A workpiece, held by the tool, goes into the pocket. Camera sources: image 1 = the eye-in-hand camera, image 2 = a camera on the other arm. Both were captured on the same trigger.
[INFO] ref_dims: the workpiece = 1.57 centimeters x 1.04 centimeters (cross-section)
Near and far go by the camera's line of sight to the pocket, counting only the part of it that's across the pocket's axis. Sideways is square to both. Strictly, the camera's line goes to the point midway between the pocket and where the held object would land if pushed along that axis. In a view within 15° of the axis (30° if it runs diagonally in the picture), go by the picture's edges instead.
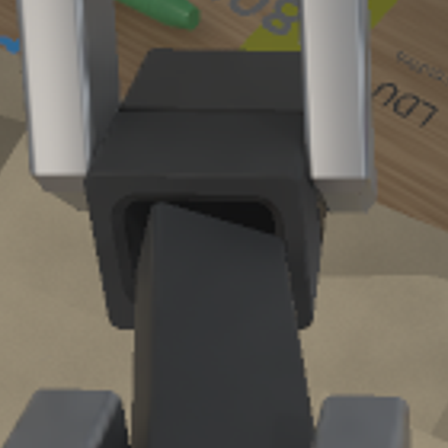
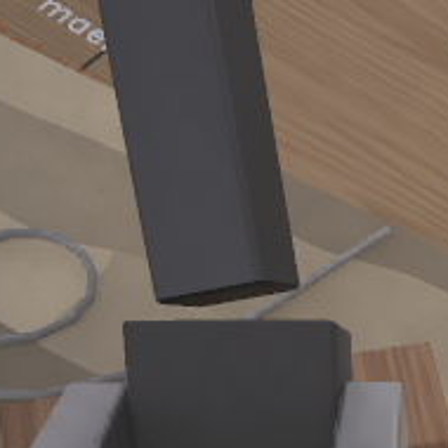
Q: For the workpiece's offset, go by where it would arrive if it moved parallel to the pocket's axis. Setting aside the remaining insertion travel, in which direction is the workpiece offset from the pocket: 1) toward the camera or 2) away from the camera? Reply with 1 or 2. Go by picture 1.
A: 1
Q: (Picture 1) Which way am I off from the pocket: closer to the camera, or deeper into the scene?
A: Closer to the camera.
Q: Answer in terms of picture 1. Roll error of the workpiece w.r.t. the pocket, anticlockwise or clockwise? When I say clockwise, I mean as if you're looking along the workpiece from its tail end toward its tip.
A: clockwise
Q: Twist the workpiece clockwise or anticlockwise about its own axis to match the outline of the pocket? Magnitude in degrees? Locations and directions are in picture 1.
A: anticlockwise, 20.2°
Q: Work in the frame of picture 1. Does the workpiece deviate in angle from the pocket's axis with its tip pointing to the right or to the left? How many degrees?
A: left, 6.9°
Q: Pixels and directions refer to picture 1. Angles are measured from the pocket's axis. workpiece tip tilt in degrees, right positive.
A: -6.9
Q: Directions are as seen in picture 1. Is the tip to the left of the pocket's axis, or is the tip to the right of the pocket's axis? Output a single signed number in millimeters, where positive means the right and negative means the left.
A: 1
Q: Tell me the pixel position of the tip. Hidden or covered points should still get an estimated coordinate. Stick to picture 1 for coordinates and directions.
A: [210, 258]
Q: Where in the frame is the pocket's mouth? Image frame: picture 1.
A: [202, 255]
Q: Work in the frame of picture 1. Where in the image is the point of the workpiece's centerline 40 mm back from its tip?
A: [221, 415]
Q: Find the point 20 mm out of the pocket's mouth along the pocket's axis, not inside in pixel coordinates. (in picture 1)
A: [182, 324]
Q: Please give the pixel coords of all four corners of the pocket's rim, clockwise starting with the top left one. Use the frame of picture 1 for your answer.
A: [118, 203], [271, 205], [281, 303], [135, 303]
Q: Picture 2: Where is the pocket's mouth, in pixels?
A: [244, 326]
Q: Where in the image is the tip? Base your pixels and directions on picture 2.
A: [229, 296]
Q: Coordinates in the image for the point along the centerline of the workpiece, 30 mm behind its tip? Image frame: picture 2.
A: [183, 43]
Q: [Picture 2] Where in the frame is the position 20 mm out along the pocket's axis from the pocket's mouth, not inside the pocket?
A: [235, 161]
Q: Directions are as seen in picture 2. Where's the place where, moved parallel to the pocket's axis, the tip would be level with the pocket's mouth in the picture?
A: [231, 325]
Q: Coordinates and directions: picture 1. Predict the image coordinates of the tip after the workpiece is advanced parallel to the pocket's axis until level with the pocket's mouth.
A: [213, 247]
